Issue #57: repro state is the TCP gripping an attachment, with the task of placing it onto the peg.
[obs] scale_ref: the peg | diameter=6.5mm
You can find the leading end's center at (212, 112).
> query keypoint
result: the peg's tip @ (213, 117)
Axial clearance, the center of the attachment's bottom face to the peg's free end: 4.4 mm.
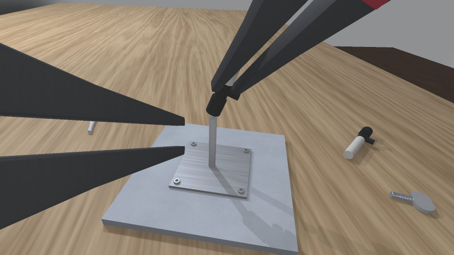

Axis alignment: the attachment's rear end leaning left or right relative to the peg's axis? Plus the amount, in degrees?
Right, 20.1 deg
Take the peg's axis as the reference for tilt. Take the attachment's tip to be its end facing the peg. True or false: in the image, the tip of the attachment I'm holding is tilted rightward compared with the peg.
False
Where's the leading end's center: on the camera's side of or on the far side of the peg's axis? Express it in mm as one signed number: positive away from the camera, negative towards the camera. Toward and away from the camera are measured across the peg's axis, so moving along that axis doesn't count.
1
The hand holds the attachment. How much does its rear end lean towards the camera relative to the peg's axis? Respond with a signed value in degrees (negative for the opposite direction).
3.1
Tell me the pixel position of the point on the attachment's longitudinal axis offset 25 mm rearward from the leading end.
(224, 86)
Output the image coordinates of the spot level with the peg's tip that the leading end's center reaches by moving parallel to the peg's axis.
(212, 116)
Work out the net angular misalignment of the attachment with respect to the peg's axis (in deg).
20.4 deg
